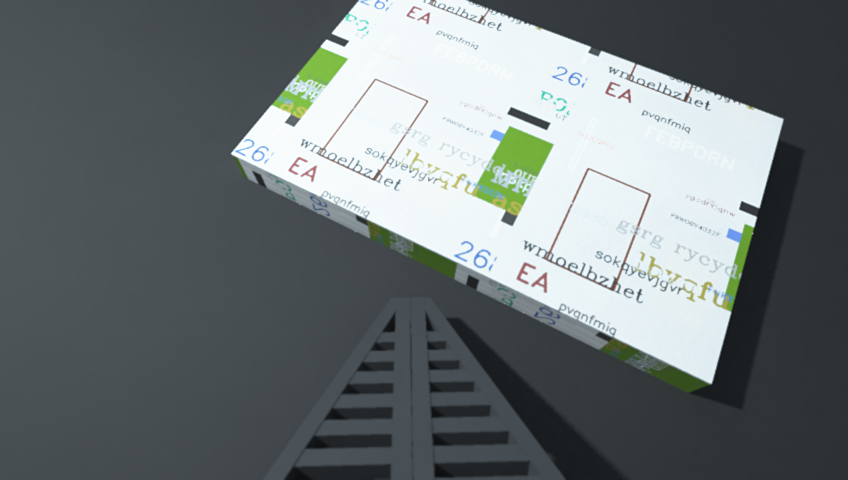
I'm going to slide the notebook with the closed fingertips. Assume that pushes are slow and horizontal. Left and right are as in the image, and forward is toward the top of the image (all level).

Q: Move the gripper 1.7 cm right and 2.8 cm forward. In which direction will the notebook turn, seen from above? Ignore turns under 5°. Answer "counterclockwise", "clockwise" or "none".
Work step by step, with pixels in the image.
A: The push goes from (410, 308) to (476, 207).
In the image, it goes mostly up.
The center of mass is at (512, 147).
The push's line passes through the center of mass.
Pushing up, through the center of mass, slides it with almost no turn.
Answer: none
